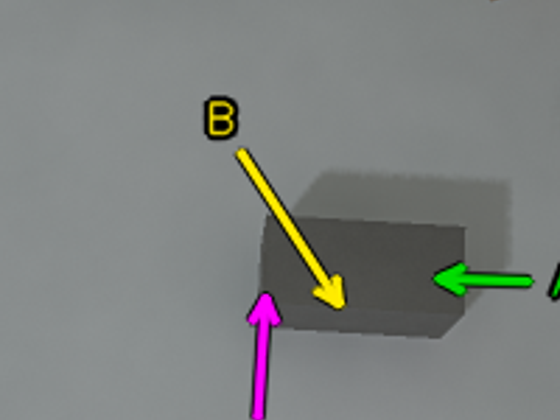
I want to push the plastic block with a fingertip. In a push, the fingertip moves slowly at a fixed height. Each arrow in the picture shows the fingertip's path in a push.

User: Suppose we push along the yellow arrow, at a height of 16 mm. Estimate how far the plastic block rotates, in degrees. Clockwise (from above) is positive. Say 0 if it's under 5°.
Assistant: -60
